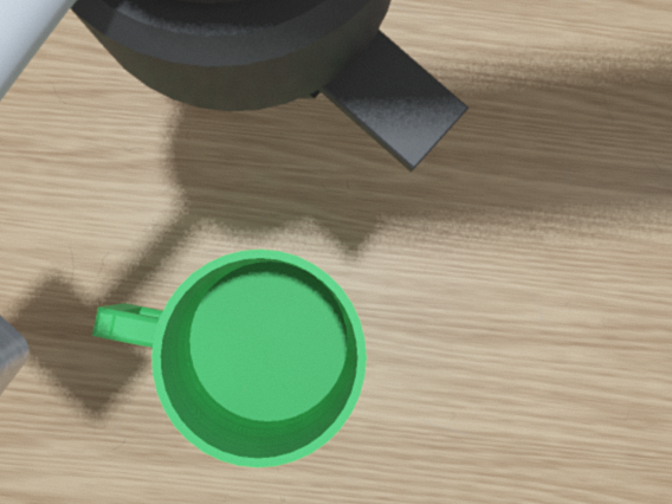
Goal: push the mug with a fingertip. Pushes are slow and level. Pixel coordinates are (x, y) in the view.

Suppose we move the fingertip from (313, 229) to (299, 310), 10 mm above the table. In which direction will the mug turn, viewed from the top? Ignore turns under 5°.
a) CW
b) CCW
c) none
a
